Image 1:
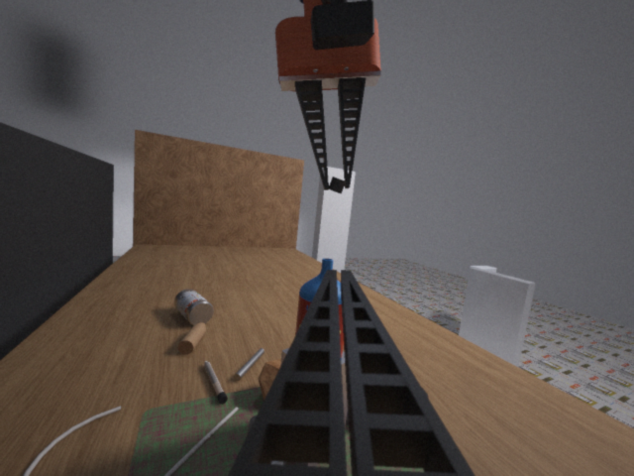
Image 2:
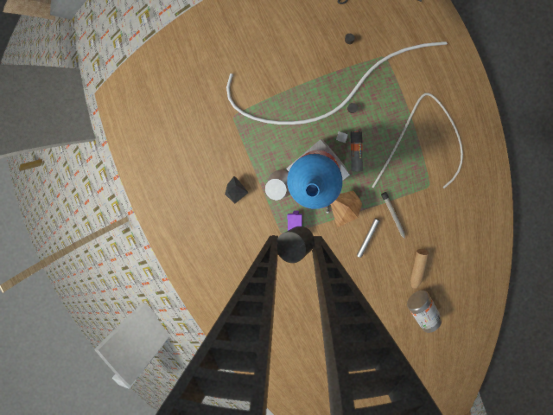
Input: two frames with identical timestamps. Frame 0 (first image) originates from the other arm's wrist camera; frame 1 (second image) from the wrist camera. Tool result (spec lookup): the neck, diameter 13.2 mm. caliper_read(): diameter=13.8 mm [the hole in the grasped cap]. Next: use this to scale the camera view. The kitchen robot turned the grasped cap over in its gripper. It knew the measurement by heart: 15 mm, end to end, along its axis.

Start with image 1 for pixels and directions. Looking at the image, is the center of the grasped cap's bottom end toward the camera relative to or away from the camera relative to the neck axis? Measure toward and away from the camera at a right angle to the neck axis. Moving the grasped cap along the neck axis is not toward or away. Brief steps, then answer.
Image 1: leading end at (334, 191), neck at (327, 259)
Image 2: leading end at (300, 240), neck at (312, 190)
Let g be the gap along the axis, d the offset away from image 1's camera, and s the offset to the right in image 1
s ≈ -0.7 mm
In image 1 it looks 79.6 mm out along the axis: 0.98 g + 0.19 d = 79.6
In image 2 it looks 29.3 mm out along the axis: 0.23 g + 0.96 d + 0.15 s = 29.3
Solving: g = 79.0 mm, d = 11.7 mm
Answer: away
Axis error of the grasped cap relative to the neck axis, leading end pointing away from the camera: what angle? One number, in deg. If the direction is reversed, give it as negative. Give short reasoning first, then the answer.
If it were straight, the grasped cap would be seen about 94° from end-on
It's seen about 87° from end-on
Its tail end leans 94 - 87 = 7° toward the camera, so its leading end points away from the camera
Answer: 7
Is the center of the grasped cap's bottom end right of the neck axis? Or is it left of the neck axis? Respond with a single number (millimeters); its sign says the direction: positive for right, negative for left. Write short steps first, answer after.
Leading end at (334, 191), neck at (327, 259)
Gap along the axis ≈ 78.9 mm
Pushed straight on, it lands at (327, 257)
Its miss has a component of 0.6 px left
Scale that way ≈ 0.84 px/mm
Offset = 0.6 / 0.84 = 0.7 mm
Answer: -0.7
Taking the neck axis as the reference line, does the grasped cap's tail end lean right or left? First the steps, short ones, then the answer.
Leading end at (334, 191)
10 mm back along its center line: (337, 183)
If it were straight, that would be at (335, 182)
The difference has a component of 2.2 px right
At about 0.86 px/mm, that's 2.2 / 0.86 = 2.6 mm
Its tail end leans asin(2.6 / 10) = 15° that way, so its leading end points left
Answer: right
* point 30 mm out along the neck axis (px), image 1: (330, 233)
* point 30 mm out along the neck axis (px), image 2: (309, 199)
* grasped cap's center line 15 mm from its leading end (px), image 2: (290, 247)
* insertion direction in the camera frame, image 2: [0.21, -0.29, 0.93]
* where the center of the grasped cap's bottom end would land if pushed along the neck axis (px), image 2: (311, 203)
